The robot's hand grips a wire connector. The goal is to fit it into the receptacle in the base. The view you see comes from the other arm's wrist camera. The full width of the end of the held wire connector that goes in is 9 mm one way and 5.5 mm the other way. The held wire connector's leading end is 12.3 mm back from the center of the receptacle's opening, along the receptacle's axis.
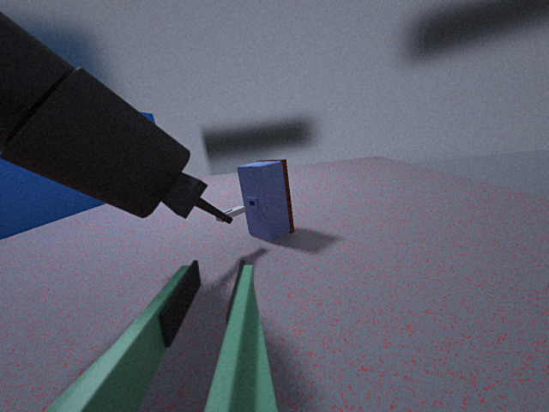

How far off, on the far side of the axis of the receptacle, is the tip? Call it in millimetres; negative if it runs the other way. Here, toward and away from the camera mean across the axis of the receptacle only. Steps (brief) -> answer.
Tip at (242, 208), receptacle at (252, 203)
Gap along the axis ≈ 12.3 mm
Pushed straight in, it lands at (252, 205)
Its miss has a component of 0.3 px further from the camera
Scale that way ≈ 0.52 px/mm
Offset = 0.3 / 0.52 = 0.6 mm
So: +0.6
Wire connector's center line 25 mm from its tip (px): (222, 216)
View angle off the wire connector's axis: 54 deg
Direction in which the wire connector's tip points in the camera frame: [0.65, -0.31, 0.69]
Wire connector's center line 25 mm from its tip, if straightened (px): (221, 216)
